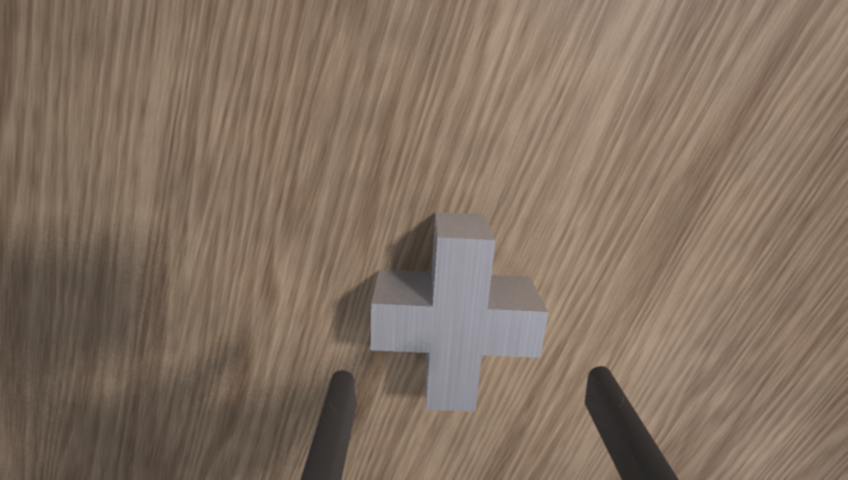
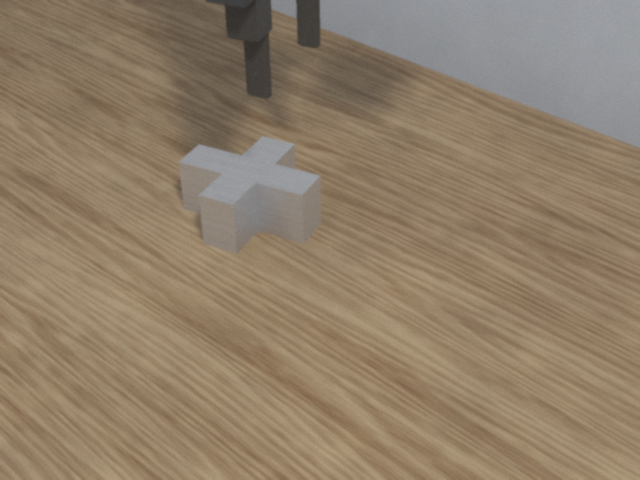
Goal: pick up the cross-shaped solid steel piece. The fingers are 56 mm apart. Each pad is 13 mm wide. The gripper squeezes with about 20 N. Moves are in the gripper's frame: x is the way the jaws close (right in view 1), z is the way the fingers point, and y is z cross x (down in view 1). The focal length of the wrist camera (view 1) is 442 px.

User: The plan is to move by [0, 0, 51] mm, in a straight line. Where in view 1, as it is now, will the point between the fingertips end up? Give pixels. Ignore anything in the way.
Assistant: [455, 292]

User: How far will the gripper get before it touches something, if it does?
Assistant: All the way
